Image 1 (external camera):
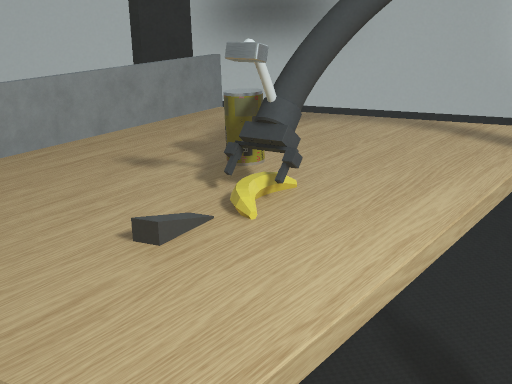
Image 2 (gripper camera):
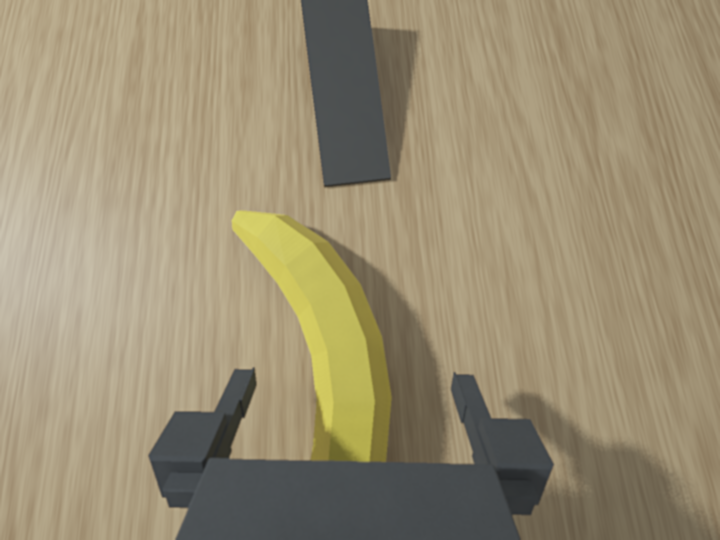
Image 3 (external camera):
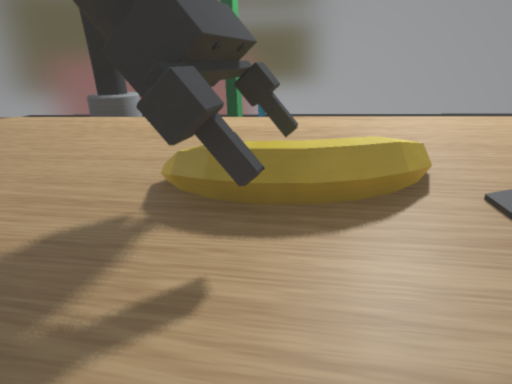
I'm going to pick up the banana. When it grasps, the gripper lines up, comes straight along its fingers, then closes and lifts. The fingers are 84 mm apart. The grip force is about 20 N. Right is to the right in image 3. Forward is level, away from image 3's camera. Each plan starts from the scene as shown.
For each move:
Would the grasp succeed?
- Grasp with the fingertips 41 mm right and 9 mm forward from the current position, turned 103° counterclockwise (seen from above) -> No
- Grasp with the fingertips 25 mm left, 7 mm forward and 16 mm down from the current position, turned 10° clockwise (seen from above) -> Yes
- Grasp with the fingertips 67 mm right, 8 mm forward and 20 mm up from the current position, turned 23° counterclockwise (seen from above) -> No
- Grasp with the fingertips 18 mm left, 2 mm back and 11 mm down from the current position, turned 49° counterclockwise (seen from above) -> No
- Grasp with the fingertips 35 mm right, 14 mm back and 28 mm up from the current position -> No
